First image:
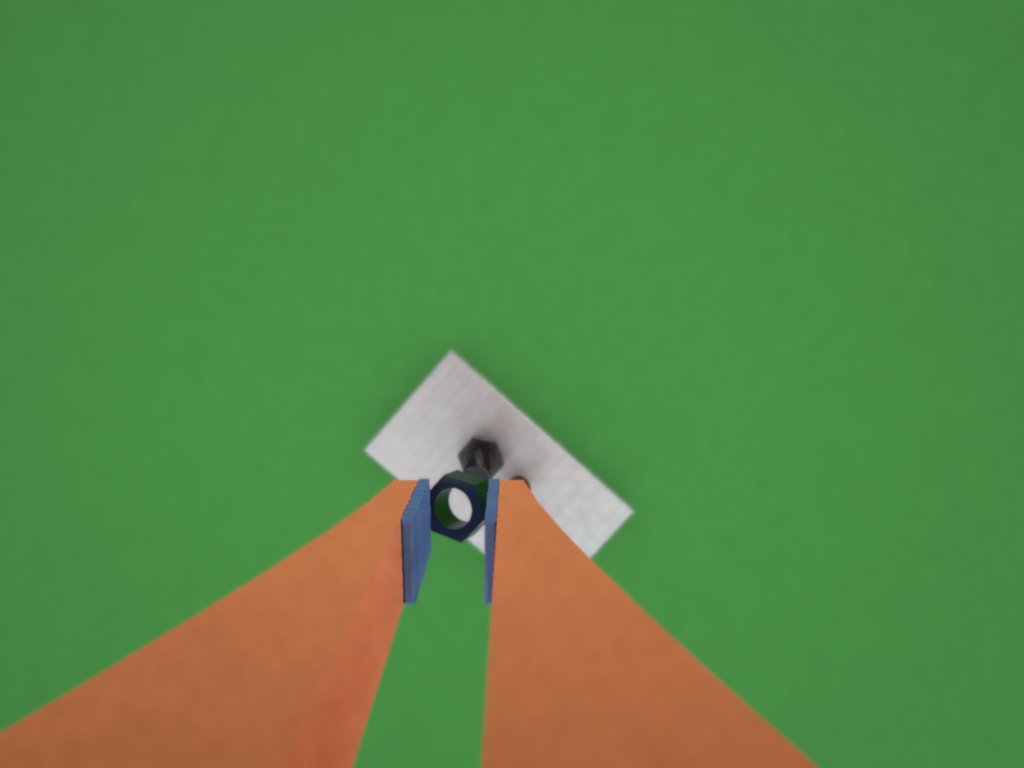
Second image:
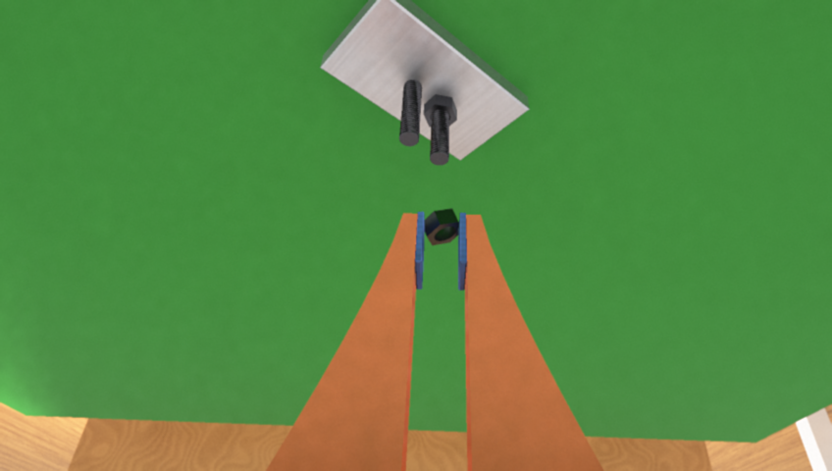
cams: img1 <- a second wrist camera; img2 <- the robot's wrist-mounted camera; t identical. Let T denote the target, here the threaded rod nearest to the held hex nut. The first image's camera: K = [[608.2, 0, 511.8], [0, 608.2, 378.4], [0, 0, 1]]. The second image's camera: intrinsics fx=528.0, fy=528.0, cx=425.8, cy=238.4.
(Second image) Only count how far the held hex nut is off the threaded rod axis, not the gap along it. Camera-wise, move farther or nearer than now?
Nearer
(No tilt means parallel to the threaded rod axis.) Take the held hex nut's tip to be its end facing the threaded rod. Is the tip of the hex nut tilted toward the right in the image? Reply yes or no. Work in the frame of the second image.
no
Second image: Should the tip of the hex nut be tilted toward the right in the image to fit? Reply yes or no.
yes
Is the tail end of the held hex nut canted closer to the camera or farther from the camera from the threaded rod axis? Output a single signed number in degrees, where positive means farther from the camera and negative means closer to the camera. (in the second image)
3
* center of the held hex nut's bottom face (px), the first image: (466, 501)
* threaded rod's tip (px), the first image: (475, 480)
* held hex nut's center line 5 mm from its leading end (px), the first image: (452, 508)
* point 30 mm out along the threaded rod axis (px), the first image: (463, 530)
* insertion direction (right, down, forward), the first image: [0.00, -0.09, 1.00]
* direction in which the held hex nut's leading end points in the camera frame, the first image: [0.37, -0.03, 0.93]
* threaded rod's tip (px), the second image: (439, 159)
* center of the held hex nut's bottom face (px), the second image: (438, 219)
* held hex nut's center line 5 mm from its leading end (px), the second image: (445, 233)
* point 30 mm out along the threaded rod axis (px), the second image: (437, 240)
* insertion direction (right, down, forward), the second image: [0.03, -0.81, 0.58]
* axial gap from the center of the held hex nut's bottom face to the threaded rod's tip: 21.4 mm
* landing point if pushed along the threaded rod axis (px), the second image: (440, 163)
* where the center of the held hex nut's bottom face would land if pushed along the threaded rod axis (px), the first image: (474, 471)
